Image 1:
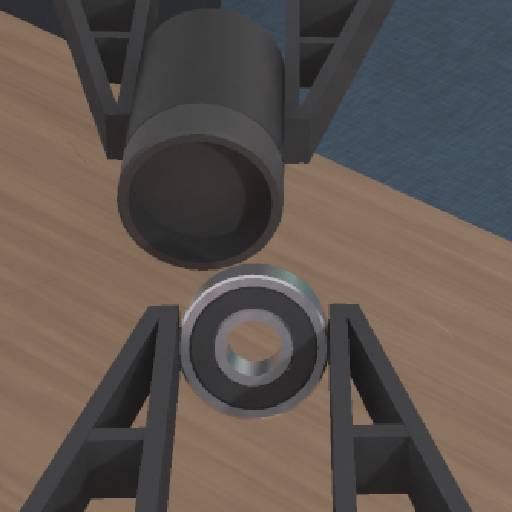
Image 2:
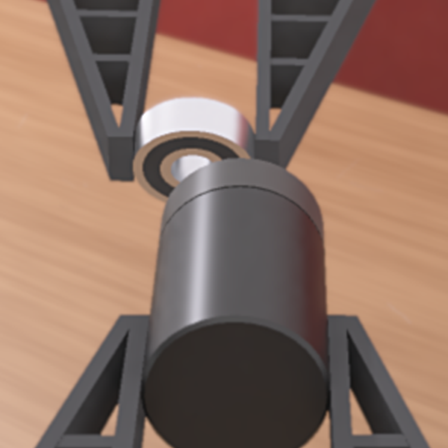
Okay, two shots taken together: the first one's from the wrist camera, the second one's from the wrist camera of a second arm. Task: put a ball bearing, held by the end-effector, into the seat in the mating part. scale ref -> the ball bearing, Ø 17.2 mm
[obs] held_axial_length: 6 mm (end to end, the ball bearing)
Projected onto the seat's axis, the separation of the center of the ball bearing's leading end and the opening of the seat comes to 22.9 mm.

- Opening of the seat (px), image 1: (200, 203)
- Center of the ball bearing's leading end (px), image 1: (255, 334)
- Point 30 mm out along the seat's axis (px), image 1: (187, 342)
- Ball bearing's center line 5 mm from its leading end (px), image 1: (253, 345)
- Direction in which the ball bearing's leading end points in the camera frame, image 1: [-0.09, -0.21, 0.97]
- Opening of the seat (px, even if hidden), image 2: (242, 229)
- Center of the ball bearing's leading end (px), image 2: (193, 170)
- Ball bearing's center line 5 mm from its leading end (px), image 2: (195, 143)
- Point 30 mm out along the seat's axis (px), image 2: (247, 123)
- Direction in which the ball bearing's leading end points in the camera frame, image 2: [0.01, 0.81, -0.59]
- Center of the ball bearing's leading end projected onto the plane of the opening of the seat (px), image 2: (185, 254)
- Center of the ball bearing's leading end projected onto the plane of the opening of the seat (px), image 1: (259, 230)
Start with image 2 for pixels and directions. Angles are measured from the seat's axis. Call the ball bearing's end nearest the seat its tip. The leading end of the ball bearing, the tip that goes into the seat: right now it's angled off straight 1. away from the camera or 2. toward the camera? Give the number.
1
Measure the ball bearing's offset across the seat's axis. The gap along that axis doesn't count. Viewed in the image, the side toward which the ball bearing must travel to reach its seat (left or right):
Right
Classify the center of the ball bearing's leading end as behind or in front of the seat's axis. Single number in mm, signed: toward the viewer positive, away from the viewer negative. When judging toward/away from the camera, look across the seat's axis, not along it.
-5
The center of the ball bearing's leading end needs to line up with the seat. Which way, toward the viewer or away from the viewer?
Toward
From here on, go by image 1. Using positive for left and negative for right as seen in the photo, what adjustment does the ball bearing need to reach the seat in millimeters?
+8 mm
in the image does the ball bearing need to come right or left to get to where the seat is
left
